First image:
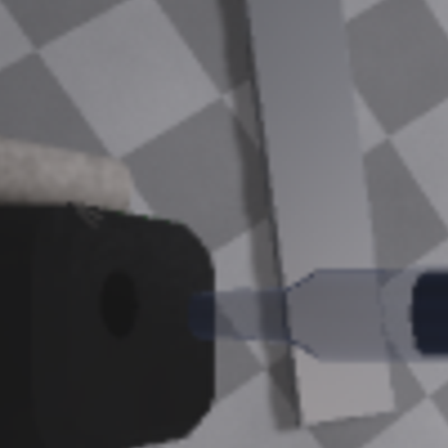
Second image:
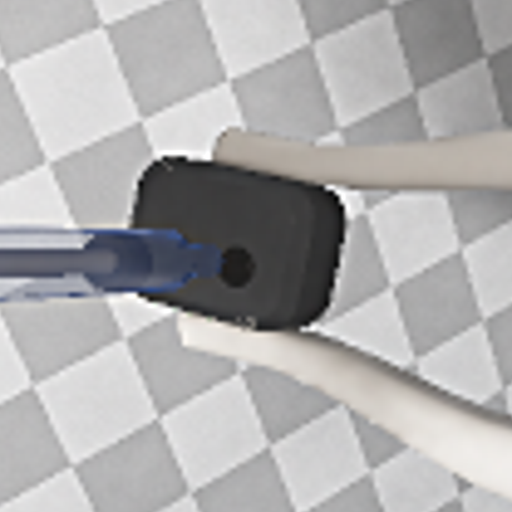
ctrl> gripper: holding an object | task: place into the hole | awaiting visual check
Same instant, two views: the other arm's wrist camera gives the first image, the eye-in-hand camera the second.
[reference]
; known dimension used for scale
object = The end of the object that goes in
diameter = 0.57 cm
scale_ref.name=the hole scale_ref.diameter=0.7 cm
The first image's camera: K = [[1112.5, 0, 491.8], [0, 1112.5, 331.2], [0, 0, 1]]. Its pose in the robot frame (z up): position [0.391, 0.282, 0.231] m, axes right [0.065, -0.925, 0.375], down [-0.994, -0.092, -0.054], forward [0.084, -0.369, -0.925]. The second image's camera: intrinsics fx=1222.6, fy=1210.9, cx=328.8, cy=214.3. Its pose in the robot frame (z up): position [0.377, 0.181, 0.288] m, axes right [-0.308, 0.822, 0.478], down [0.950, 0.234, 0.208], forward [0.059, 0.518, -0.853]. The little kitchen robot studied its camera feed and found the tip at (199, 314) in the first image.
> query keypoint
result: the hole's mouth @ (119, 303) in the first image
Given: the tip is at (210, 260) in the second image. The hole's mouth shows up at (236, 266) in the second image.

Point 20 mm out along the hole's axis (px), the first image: (299, 301)
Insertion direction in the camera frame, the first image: [-0.97, 0.00, 0.23]
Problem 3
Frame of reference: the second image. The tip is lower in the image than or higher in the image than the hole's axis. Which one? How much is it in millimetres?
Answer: Higher, 1.2 mm
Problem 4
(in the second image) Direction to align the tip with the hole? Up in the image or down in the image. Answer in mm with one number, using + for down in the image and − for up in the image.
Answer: +1.2
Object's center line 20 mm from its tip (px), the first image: (384, 314)
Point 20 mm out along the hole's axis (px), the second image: (172, 268)
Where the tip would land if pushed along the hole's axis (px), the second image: (237, 259)
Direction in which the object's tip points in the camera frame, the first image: [-0.97, 0.00, 0.25]
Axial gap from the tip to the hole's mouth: 9.0 mm
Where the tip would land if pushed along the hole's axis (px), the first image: (119, 315)
